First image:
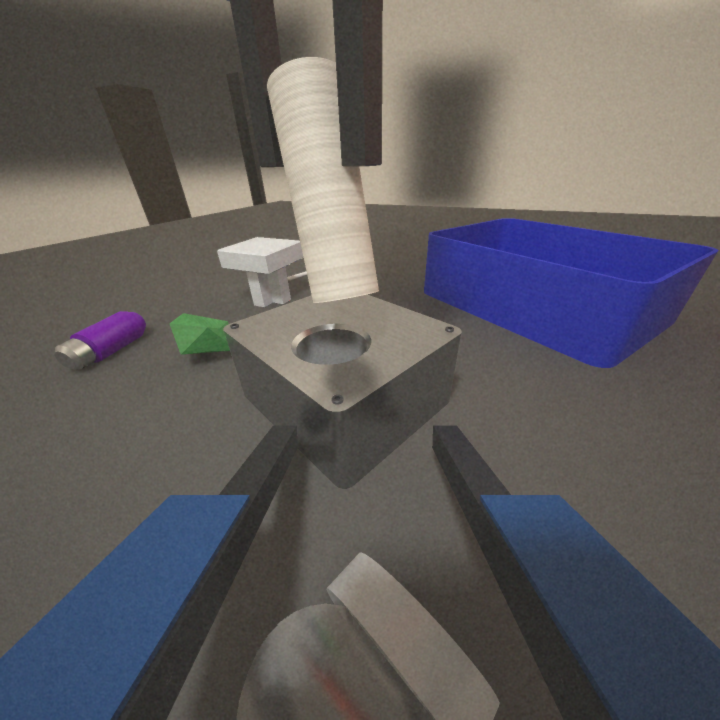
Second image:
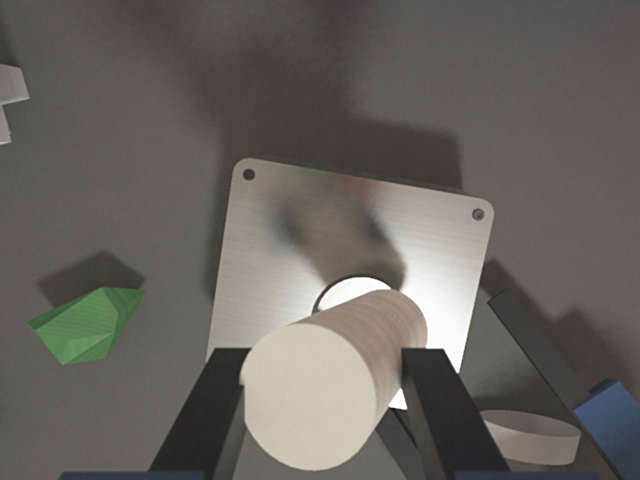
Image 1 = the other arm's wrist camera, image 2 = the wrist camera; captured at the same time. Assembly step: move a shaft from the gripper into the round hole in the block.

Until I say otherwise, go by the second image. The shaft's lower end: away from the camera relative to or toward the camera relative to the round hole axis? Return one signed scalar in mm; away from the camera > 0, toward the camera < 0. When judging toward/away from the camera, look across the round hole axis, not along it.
-3

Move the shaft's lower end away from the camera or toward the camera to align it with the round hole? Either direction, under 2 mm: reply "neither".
away

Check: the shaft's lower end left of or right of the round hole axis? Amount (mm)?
right, 7 mm

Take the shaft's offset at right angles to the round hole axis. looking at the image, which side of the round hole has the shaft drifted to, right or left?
right

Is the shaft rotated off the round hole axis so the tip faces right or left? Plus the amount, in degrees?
right, 15 degrees

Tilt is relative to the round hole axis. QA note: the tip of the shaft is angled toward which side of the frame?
Right

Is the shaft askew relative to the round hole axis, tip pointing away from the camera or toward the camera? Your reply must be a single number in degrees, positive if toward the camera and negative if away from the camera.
-14
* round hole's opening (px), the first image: (331, 341)
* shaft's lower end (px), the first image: (346, 296)
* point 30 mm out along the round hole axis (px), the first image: (325, 276)
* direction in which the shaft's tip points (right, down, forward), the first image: [0.17, 0.95, 0.26]
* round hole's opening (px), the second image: (360, 323)
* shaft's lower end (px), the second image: (384, 331)
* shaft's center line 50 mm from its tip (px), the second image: (339, 368)
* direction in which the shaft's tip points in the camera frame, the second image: [0.30, 0.00, 0.95]
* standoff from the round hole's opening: 21 mm
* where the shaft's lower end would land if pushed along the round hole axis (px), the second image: (378, 310)
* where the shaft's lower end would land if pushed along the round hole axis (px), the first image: (349, 341)

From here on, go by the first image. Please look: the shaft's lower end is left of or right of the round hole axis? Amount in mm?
right, 8 mm

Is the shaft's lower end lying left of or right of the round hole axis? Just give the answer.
right
